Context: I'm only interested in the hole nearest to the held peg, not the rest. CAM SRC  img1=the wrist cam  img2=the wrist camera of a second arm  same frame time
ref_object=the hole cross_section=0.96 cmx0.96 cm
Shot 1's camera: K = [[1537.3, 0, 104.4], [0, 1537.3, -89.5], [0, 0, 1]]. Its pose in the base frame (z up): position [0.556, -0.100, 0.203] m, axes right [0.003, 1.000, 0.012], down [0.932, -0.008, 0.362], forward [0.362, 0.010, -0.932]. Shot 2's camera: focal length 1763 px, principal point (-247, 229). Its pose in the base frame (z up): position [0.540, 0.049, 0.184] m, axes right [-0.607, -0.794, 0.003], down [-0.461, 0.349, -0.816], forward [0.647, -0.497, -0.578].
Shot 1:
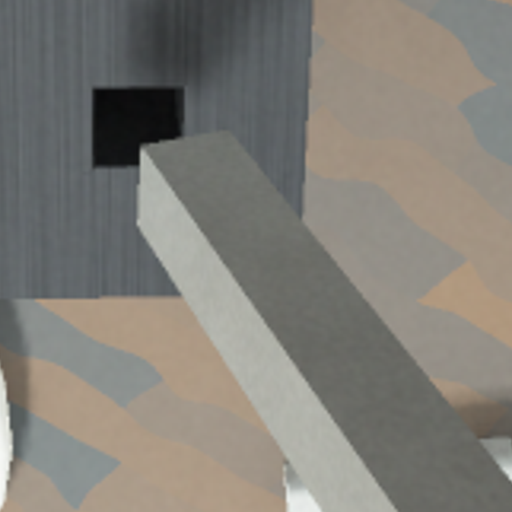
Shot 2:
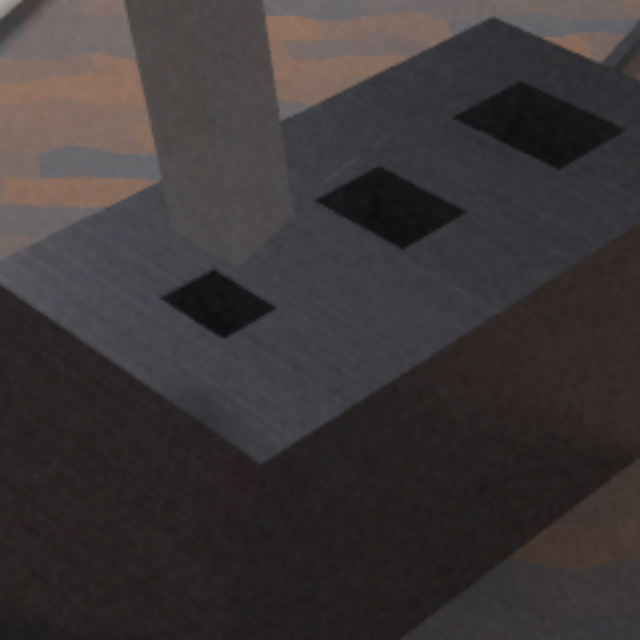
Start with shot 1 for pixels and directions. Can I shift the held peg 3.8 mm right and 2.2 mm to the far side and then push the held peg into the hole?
Not yet. That move goes the wrong way. Swing the held peg's back end 19° left and 6° to the near side, pivoting on its tip. Shift the held peg 3.8 mm left and 2.2 mm to the far side. Then slide it straight in.
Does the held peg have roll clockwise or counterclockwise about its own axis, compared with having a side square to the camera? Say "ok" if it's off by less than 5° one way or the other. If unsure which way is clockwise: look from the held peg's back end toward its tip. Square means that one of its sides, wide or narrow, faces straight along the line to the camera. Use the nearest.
Clockwise
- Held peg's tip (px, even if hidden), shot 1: (180, 174)
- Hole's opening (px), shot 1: (139, 128)
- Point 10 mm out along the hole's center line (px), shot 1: (142, 176)
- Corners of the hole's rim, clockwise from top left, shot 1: (94, 88), (184, 88), (183, 166), (94, 167)
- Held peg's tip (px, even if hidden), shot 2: (233, 227)
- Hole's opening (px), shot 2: (218, 302)
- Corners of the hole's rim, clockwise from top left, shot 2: (160, 297), (214, 268), (277, 306), (223, 337)
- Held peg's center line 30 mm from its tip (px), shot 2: (197, 24)
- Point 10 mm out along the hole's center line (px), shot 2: (232, 233)
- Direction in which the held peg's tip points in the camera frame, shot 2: [0.30, 0.68, 0.67]
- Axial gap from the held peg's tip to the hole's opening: 13.7 mm
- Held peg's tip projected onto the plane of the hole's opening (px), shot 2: (214, 324)
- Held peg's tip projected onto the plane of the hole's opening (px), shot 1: (173, 107)
